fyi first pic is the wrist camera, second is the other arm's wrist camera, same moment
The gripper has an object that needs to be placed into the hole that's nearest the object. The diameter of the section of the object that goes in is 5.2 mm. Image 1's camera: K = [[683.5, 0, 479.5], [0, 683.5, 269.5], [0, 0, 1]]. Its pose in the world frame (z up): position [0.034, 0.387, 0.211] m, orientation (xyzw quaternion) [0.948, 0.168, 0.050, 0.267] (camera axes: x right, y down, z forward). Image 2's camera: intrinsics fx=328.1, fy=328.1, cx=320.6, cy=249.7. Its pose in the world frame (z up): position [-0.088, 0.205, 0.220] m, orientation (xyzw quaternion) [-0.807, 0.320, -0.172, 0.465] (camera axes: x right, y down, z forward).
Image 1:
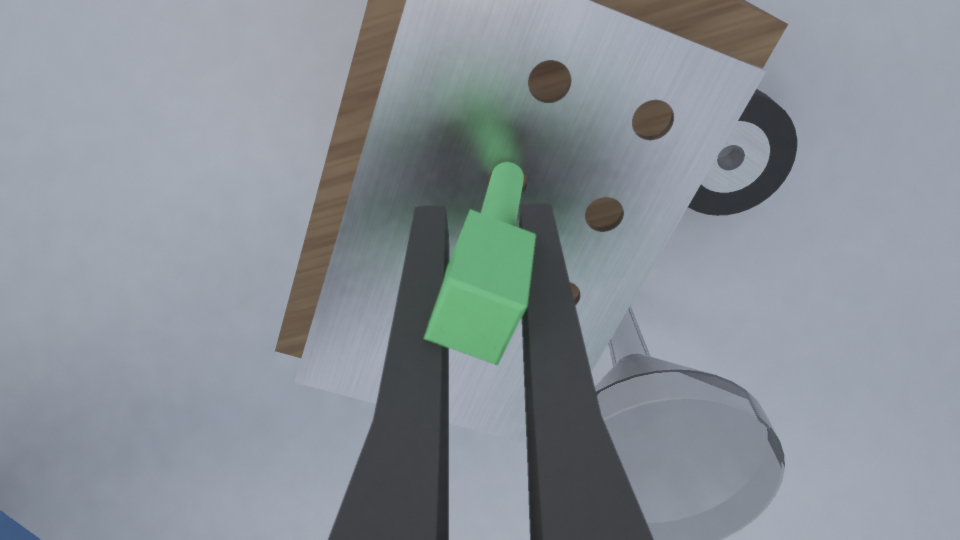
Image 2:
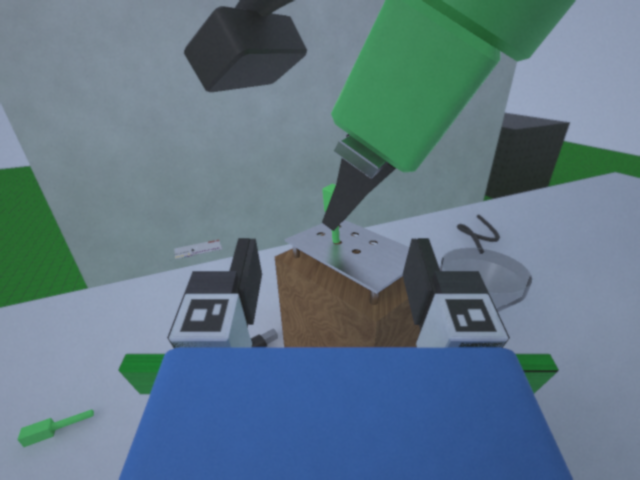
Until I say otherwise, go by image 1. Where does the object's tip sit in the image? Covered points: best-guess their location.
(507, 175)
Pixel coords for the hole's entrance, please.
(507, 182)
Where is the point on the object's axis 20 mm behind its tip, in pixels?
(494, 234)
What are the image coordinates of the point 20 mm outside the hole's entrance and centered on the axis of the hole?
(513, 242)
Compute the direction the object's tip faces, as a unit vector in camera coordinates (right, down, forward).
[0.13, -0.51, 0.85]
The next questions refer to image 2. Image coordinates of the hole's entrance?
(337, 242)
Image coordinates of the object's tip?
(336, 241)
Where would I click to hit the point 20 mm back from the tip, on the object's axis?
(334, 216)
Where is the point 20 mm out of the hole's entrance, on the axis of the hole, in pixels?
(337, 216)
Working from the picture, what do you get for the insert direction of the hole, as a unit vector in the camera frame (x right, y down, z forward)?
[0.02, 0.86, 0.51]
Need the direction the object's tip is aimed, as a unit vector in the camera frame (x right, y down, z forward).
[0.08, 0.80, 0.60]
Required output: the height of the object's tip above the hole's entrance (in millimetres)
0.4
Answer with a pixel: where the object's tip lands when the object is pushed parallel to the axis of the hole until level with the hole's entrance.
(336, 242)
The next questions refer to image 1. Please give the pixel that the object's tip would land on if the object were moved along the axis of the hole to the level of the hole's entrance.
(507, 174)
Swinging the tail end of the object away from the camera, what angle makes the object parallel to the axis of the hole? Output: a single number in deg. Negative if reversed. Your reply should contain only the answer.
1.1
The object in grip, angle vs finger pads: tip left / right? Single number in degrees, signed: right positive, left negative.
7.5
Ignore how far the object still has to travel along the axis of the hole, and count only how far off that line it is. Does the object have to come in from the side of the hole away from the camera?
No
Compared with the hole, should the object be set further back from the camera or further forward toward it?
Further back
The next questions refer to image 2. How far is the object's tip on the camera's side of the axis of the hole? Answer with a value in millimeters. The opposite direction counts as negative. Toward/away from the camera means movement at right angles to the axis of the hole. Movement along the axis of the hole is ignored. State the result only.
-0.5
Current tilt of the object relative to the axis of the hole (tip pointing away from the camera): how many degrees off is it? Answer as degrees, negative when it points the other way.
6.7
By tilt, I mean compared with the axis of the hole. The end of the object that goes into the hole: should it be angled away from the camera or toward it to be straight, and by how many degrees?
Toward the camera, 6.7°
